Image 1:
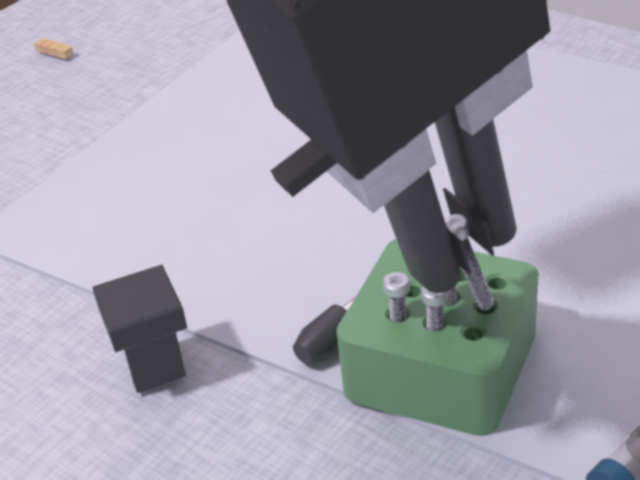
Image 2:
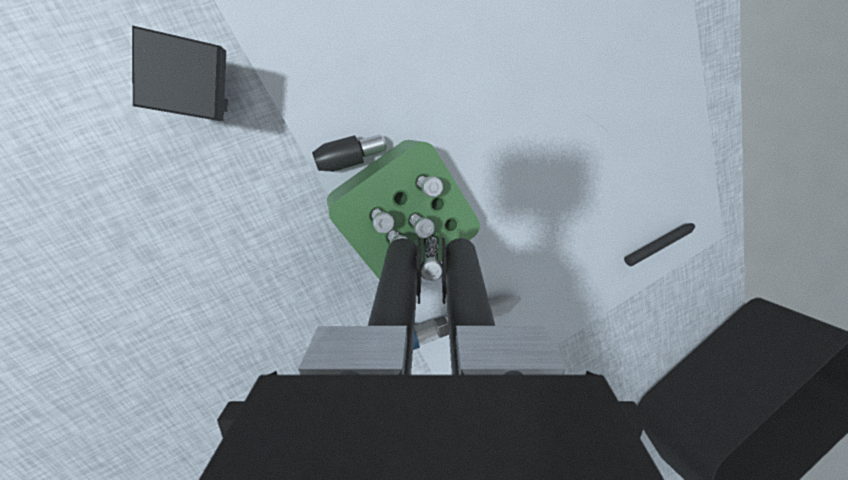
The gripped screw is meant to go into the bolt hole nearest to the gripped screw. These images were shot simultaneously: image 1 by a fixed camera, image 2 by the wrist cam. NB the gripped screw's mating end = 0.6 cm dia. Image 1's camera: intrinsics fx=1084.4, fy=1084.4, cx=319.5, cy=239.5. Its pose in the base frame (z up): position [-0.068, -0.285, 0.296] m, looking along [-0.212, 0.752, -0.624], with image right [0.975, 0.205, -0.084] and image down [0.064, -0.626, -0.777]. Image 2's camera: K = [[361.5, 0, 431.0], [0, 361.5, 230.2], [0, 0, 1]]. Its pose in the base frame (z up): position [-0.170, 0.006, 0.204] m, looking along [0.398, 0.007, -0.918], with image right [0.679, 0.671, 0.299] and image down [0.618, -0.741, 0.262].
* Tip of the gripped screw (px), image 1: (485, 303)
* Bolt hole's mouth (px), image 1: (485, 305)
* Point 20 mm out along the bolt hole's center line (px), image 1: (486, 263)
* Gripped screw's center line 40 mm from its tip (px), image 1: (456, 231)
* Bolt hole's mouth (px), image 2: (430, 241)
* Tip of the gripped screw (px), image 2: (431, 241)
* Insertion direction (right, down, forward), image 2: [-0.30, -0.26, 0.92]
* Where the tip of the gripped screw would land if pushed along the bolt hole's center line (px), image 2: (430, 241)
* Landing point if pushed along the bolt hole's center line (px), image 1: (485, 305)

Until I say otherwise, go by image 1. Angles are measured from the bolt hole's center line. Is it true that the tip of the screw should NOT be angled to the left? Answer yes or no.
no

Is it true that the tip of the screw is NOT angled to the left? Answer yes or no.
yes

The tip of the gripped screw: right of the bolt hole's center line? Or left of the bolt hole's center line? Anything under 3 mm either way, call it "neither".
neither

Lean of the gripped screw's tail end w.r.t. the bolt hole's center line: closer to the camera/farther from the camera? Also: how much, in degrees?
Closer, 10 deg

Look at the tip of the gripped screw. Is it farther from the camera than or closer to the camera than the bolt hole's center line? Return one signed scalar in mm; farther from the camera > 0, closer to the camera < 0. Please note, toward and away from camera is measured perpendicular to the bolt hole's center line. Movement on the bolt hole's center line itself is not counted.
0
